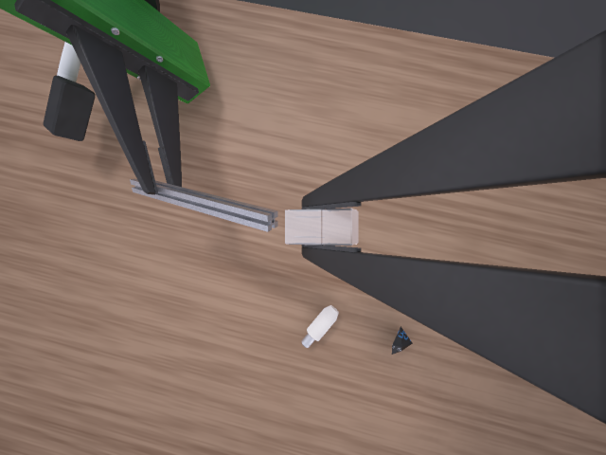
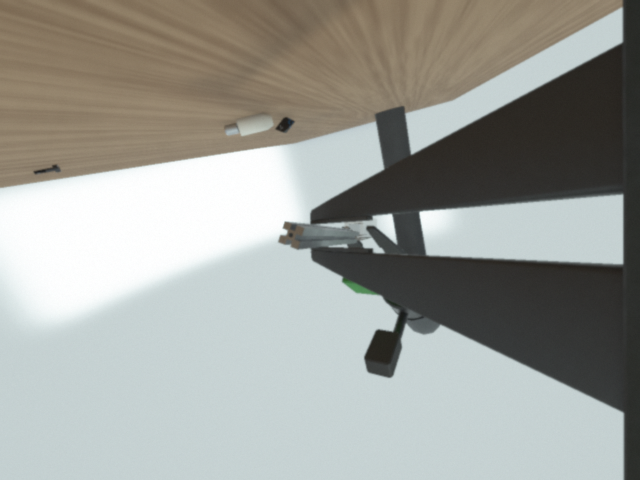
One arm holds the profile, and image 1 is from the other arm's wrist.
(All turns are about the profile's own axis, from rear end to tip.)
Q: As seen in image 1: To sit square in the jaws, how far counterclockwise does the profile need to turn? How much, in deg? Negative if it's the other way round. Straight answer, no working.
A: -19.8
